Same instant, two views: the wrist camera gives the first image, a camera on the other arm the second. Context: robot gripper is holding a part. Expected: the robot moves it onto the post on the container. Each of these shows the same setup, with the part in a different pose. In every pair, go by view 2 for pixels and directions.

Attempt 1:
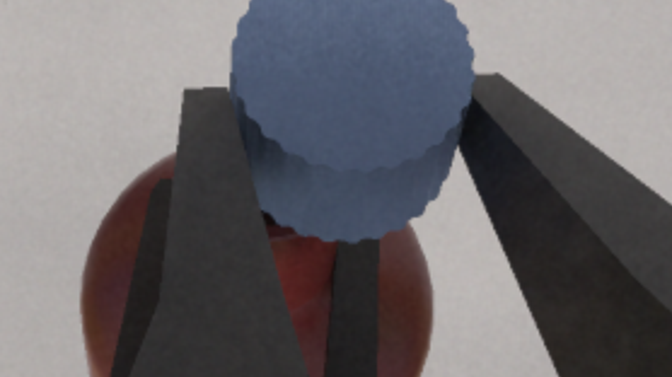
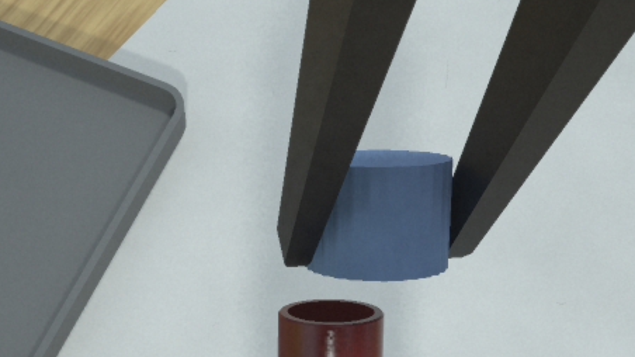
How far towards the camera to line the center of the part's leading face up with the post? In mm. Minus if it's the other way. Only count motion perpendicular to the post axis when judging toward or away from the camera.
1
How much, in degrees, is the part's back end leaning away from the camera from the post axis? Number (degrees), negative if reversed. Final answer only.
0
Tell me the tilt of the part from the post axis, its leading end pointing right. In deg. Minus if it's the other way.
0
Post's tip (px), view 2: (330, 311)
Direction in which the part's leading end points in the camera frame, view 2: [0.02, 0.96, 0.28]

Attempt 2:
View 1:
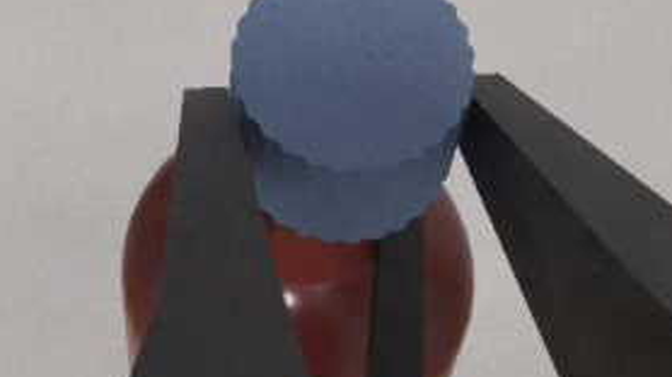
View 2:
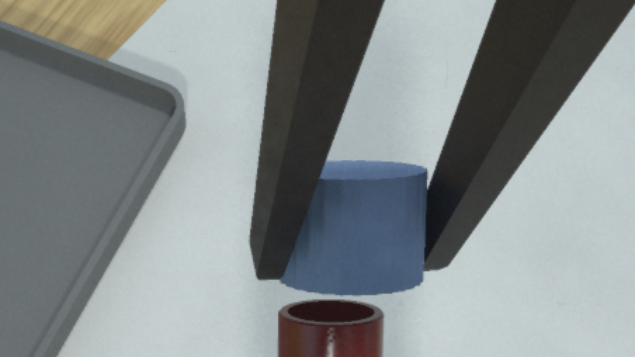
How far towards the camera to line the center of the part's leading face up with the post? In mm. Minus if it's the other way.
-3
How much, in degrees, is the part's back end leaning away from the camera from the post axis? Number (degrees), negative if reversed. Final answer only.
0
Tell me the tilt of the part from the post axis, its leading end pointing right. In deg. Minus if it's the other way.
0
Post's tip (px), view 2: (330, 311)
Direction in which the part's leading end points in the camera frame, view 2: [0.02, 0.96, 0.28]

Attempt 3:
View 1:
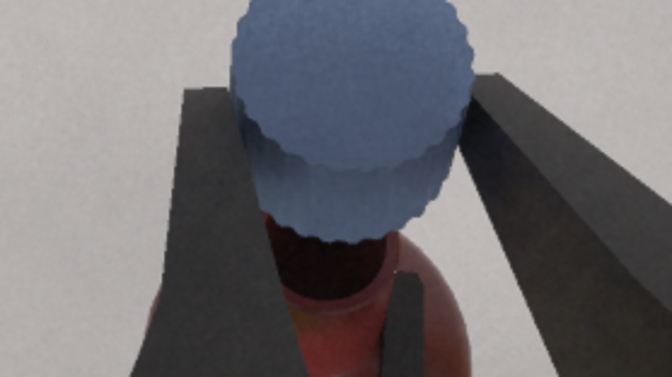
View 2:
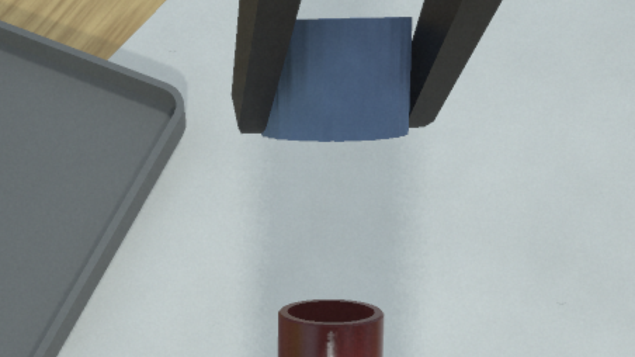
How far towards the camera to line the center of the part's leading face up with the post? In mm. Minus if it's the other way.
0
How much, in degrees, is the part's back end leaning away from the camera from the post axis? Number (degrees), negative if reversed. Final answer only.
0
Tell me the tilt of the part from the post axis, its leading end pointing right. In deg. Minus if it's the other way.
0
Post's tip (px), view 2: (330, 311)
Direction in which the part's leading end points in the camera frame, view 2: [0.02, 0.96, 0.28]

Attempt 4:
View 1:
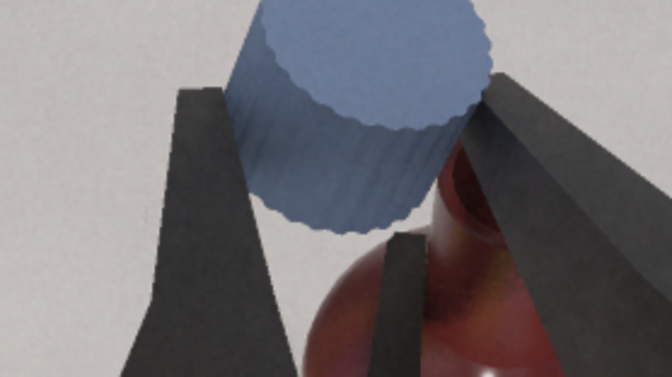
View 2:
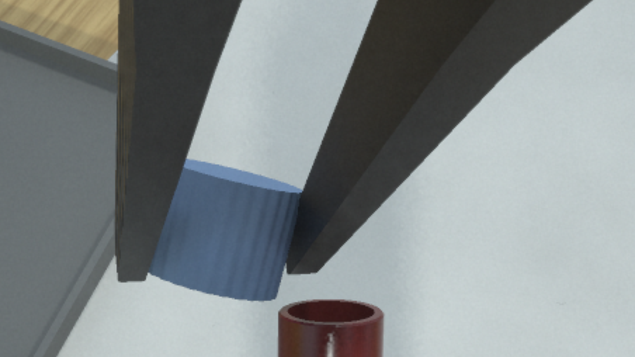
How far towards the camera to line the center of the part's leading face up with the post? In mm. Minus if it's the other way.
-2
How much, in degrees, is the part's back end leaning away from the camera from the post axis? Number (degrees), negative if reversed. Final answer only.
3
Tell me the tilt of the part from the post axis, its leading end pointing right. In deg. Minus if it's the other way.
-14
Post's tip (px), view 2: (330, 311)
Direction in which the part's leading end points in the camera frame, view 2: [-0.23, 0.94, 0.25]

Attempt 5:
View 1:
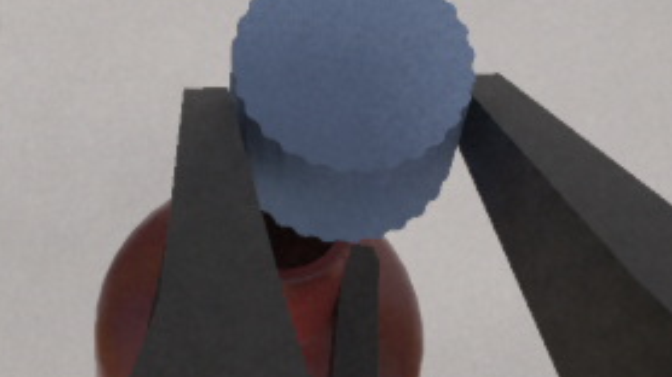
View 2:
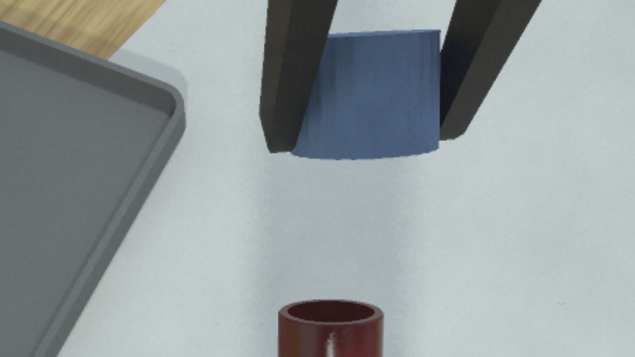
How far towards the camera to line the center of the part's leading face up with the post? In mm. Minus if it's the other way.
-2
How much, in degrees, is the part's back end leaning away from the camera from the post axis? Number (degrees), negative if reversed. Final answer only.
-1
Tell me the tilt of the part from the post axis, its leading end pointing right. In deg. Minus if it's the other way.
2
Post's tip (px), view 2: (330, 311)
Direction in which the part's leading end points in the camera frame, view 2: [0.05, 0.96, 0.29]

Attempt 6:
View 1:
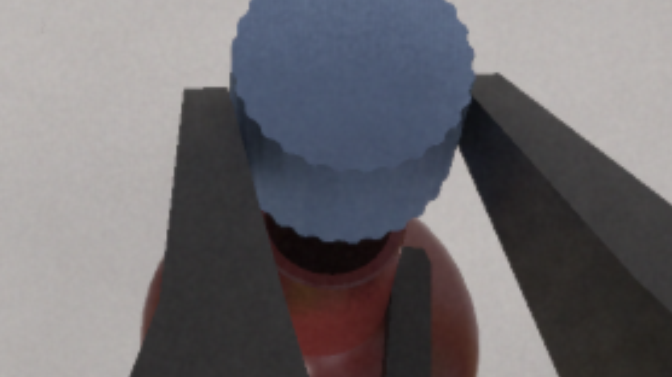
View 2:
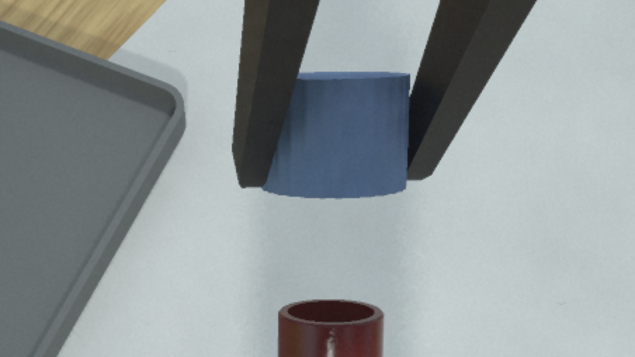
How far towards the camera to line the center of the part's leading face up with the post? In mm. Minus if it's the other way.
0
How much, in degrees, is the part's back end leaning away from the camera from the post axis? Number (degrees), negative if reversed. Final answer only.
0
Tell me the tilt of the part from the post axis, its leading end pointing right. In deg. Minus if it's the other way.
0
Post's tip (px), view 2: (330, 311)
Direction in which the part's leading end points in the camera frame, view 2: [0.02, 0.96, 0.28]
